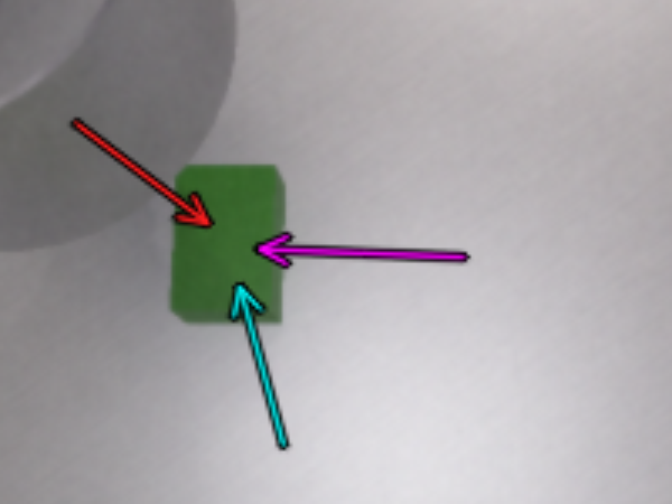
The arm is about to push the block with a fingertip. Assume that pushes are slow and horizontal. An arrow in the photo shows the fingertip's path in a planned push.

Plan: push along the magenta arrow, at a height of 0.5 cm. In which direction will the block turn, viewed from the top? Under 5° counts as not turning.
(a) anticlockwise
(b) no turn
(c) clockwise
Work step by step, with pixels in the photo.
The push goes from (464, 257) to (260, 249).
In the photo, it goes mostly left.
The center of mass is at (229, 245).
The push's line passes through the center of mass.
Pushing left, through the center of mass, slides it with almost no turn.
Answer: b
